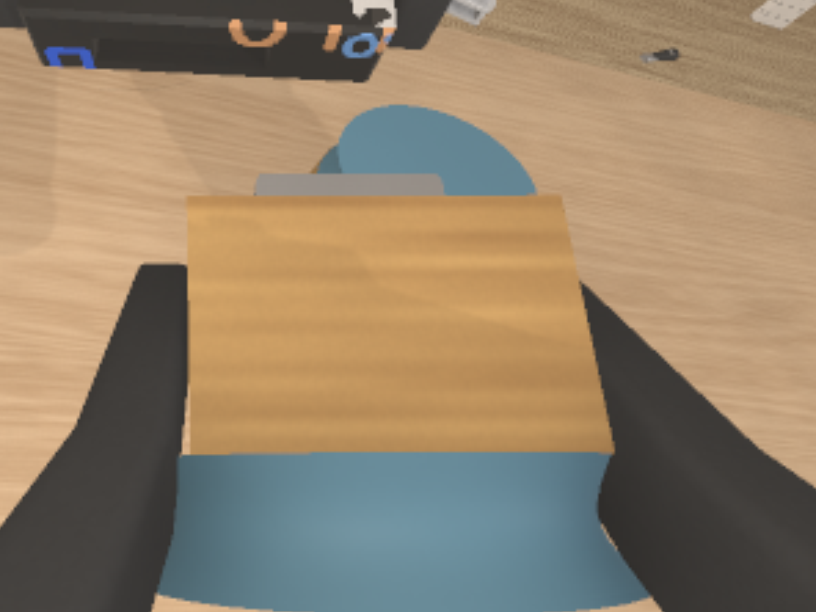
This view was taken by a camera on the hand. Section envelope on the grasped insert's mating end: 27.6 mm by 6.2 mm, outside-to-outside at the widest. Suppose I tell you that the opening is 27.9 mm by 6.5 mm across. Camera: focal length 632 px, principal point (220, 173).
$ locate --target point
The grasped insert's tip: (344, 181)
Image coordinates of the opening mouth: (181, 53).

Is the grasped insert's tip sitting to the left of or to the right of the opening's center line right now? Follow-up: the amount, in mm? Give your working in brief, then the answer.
Tip at (344, 181), opening at (181, 53)
Gap along the axis ≈ 19.4 mm
Pushed straight in, it lands at (340, 70)
Its miss has a component of 159.6 px right
Scale that way ≈ 6.2 px/mm
Offset = 159.6 / 6.2 = 25.7 mm
=> 25.7 mm right

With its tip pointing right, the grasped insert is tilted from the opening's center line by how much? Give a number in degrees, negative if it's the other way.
-3

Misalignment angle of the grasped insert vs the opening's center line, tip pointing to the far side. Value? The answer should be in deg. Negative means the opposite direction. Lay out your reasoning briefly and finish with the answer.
If it were straight, the grasped insert would be seen about 70° from end-on
It's seen about 66° from end-on
Its rear end leans 70 - 66 = 4° to the near side, so its tip points to the far side
=> +4

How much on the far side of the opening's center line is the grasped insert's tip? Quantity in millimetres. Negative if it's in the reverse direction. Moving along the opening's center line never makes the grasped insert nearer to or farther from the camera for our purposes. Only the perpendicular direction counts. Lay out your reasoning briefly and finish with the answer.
Tip at (344, 181), opening at (181, 53)
Gap along the axis ≈ 19.4 mm
Pushed straight in, it lands at (340, 70)
Its miss has a component of 15.9 px to the far side
Scale that way ≈ 3.22 px/mm
Offset = 15.9 / 3.22 = 4.9 mm
=> +4.9

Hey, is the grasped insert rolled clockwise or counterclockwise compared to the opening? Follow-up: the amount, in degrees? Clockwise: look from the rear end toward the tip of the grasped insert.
2 degrees counterclockwise

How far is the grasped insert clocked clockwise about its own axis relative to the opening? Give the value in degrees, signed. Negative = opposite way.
-2

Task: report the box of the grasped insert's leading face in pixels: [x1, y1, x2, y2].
[257, 173, 436, 189]

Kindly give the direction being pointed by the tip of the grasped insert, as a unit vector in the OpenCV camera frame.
[0.00, -0.90, 0.43]

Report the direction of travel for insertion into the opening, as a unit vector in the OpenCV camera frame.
[0.04, -0.93, 0.35]
